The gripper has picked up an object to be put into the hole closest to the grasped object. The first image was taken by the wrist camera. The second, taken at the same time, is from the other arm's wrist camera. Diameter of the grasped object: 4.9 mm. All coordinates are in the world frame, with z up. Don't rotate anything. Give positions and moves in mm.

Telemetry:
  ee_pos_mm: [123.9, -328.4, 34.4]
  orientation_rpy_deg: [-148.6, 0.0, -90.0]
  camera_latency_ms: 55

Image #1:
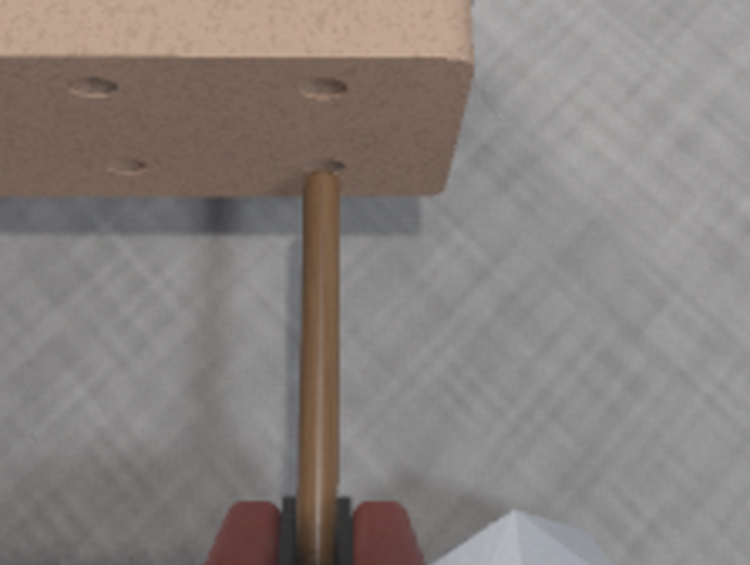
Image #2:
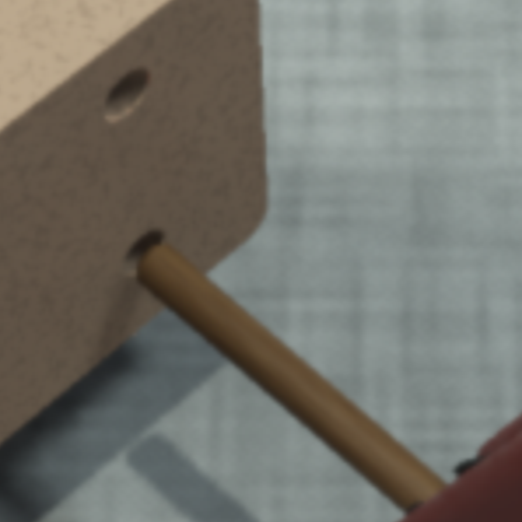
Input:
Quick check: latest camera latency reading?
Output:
55 ms

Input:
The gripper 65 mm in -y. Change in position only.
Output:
[0.0, -65.0, 0.0]
